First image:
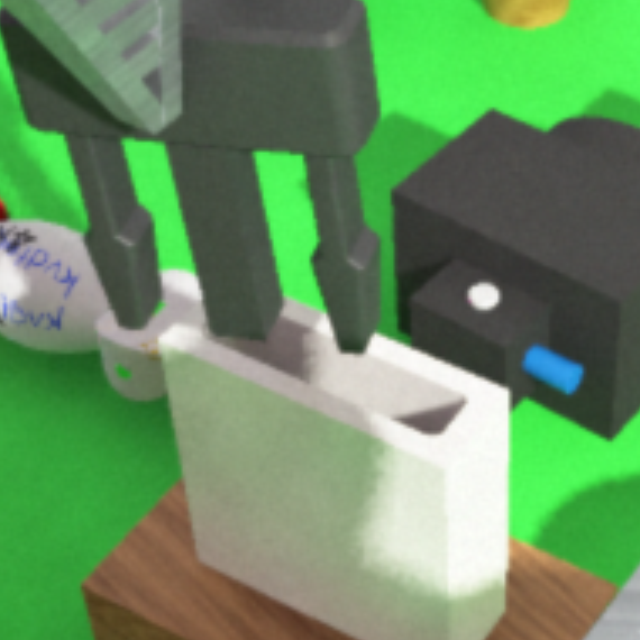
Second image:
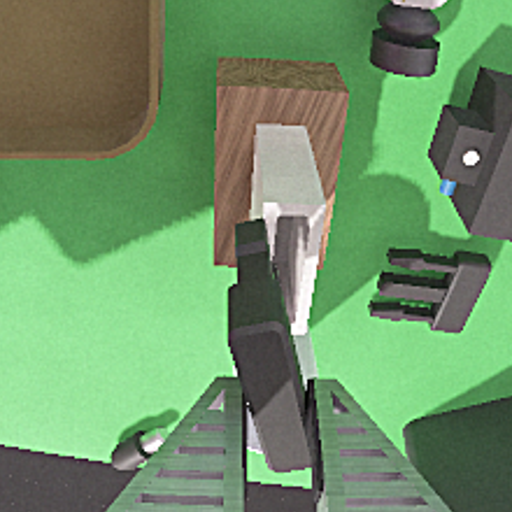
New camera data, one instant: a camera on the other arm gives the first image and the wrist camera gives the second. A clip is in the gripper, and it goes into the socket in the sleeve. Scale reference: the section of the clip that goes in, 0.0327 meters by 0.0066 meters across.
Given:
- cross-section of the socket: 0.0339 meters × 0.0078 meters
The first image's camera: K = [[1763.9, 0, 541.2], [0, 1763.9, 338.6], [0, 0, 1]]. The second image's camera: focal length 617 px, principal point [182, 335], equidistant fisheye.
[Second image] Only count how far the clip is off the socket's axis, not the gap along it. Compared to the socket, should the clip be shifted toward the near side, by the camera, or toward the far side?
Toward the far side, 7.2 mm.
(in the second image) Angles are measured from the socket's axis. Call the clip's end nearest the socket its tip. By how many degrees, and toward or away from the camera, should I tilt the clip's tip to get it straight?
5 degrees, toward the camera.
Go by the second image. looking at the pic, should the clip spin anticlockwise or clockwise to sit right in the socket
clockwise
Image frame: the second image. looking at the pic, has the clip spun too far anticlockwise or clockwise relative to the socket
anticlockwise
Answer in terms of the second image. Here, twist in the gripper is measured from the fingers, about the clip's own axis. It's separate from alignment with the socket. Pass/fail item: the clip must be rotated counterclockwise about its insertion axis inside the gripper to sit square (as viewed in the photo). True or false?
False
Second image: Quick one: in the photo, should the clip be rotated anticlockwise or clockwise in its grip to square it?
It should be rotated clockwise in its grip.
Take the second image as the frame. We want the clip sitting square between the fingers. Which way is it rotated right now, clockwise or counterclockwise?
Right now it's rotated counterclockwise, by 17°.
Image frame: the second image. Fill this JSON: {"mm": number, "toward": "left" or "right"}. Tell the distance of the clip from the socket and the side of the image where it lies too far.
{"mm": 5.3, "toward": "left"}
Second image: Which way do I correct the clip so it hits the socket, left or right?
right
